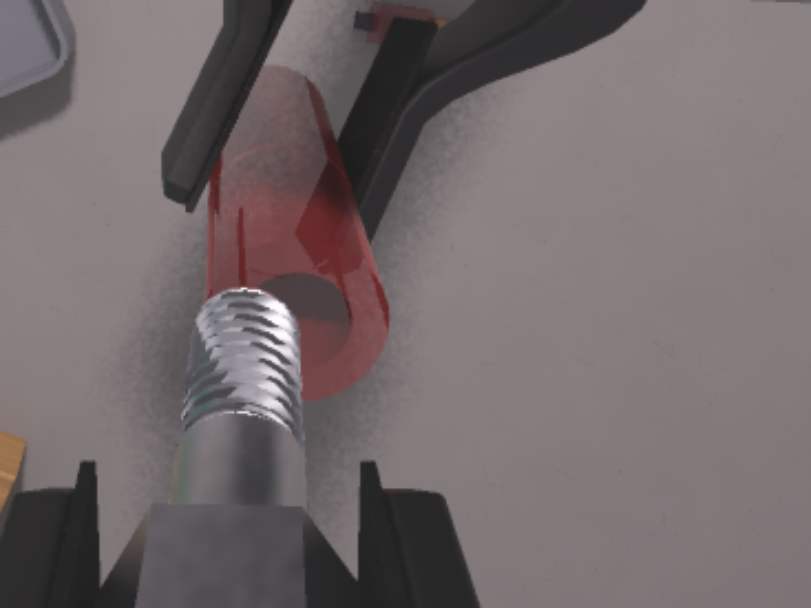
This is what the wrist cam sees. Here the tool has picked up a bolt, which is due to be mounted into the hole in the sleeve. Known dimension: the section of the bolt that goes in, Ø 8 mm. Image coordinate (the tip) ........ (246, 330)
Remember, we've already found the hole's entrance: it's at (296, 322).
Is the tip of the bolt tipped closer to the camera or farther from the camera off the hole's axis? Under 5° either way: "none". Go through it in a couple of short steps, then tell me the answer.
If it were straight, the bolt would be seen about 38° from end-on
It's seen about 39° from end-on
Its tail end leans 39 - 38 = 1° farther from the camera, so its tip points closer to the camera
Answer: none
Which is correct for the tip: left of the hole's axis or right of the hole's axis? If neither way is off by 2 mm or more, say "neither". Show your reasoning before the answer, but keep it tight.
Tip at (246, 330), hole at (296, 322)
Gap along the axis ≈ 1.3 mm
Pushed straight in, it lands at (245, 318)
Its miss has a component of 50.5 px left
Scale that way ≈ 13.15 px/mm
Offset = 50.5 / 13.15 = 3.8 mm
Answer: left
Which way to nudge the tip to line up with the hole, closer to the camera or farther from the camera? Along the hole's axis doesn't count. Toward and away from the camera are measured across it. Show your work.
Tip at (246, 330), hole at (296, 322)
Gap along the axis ≈ 1.3 mm
Pushed straight in, it lands at (245, 318)
Its miss has a component of 7.4 px closer to the camera
Scale that way ≈ 11.57 px/mm
Offset = 7.4 / 11.57 = 0.6 mm
Answer: farther
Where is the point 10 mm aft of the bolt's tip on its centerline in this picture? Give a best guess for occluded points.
(240, 444)
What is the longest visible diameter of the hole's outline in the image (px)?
111
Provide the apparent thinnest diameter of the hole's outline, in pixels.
97
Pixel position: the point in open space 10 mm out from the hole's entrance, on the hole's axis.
(311, 429)
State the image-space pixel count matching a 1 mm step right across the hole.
13.2
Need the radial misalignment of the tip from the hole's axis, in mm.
3.9
